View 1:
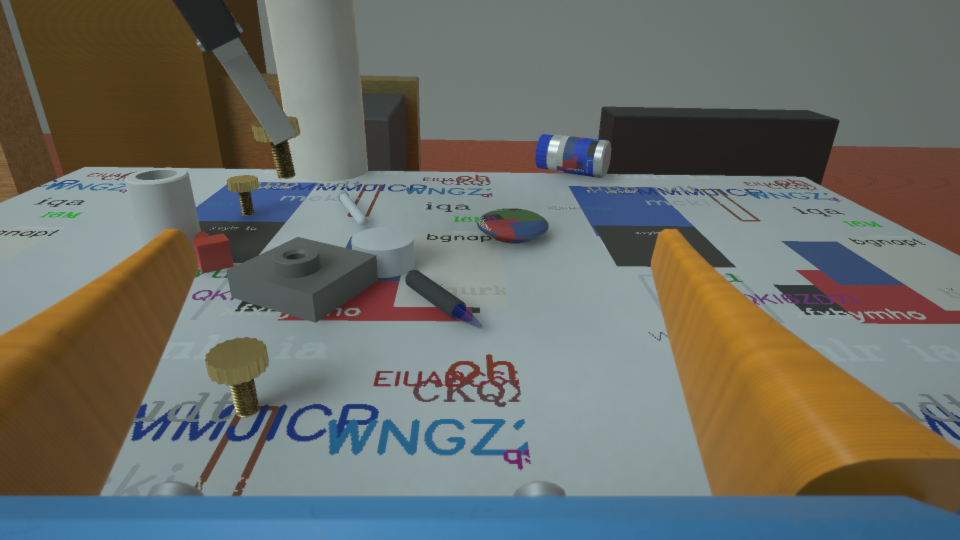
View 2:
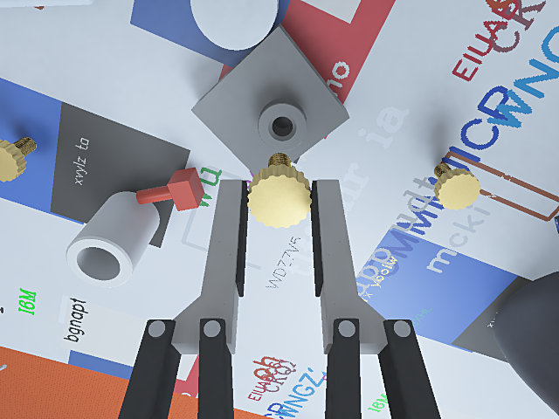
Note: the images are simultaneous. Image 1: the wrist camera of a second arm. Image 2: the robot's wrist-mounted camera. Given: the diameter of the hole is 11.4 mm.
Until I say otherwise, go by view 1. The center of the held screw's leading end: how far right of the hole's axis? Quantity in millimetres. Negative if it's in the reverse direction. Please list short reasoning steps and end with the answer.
Tip at [286, 176], hole at [295, 254]
Gap along the axis ≈ 47.8 mm
Pushed straight in, it lands at [297, 254]
Its miss has a component of 1.4 px right
Scale that way ≈ 1.75 px/mm
Offset = 1.4 / 1.75 = 0.8 mm
Answer: 0.8

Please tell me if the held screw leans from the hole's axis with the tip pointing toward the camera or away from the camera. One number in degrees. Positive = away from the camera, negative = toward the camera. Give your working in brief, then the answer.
If it were straight, the held screw would be seen about 75° from end-on
It's seen about 72° from end-on
Its tail end leans 75 - 72 = 3° toward the camera, so its tip points away from the camera
Answer: 3
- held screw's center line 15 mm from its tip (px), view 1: [281, 150]
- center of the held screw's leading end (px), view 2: [279, 162]
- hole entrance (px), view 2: [282, 127]
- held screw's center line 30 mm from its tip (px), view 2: [279, 201]
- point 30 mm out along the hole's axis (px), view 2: [280, 148]
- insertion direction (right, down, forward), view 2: [0.03, -0.52, 0.86]
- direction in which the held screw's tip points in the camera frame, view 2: [0.00, -0.59, 0.81]
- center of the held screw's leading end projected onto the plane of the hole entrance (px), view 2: [282, 126]
